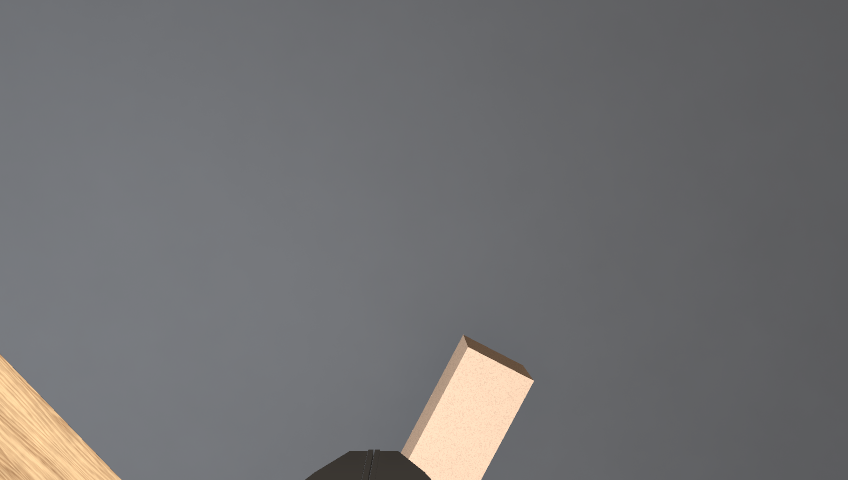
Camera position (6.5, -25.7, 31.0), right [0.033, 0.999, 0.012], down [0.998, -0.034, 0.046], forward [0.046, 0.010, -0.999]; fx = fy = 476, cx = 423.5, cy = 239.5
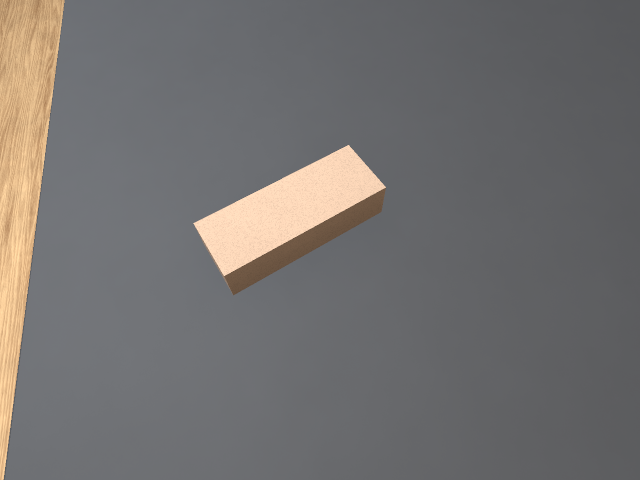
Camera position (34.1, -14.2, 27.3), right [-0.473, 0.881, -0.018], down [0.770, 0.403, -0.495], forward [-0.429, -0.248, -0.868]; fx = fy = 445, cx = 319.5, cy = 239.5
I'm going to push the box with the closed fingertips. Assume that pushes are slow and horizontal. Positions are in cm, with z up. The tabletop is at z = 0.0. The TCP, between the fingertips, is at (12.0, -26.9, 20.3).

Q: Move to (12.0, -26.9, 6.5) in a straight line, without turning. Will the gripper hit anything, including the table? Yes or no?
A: No
